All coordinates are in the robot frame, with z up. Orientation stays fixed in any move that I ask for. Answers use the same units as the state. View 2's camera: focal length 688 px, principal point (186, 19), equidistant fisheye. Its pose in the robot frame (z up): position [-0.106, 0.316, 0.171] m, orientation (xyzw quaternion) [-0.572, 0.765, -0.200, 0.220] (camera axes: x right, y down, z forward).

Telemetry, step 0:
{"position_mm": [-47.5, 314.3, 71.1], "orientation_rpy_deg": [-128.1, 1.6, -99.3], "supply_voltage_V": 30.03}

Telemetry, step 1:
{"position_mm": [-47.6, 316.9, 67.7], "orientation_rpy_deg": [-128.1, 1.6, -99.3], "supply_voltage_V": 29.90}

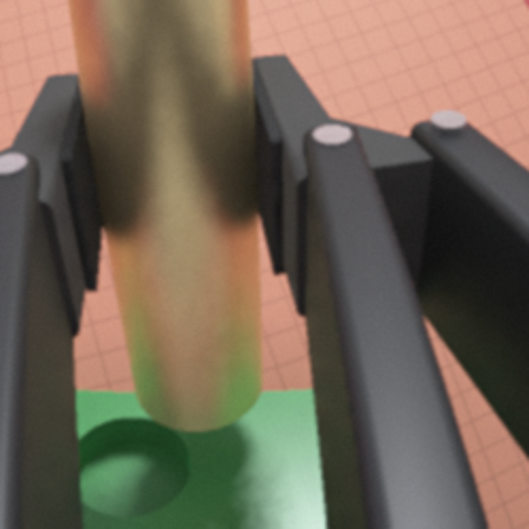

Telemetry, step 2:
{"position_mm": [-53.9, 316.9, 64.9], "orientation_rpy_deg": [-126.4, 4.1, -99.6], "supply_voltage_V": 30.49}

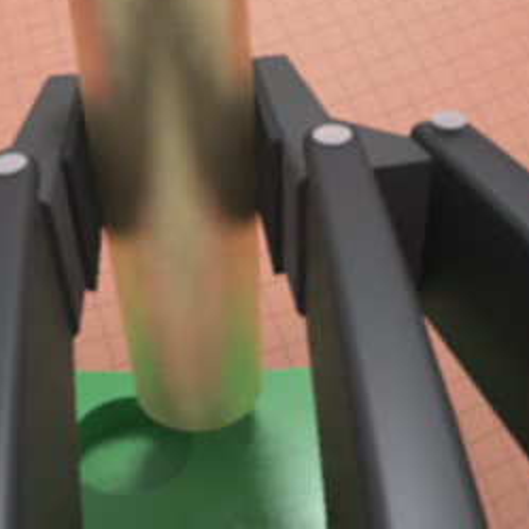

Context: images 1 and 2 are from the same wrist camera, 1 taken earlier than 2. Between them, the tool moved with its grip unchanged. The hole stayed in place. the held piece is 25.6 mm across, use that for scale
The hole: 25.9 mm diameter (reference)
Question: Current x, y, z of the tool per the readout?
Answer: [-53.9, 316.9, 64.9]
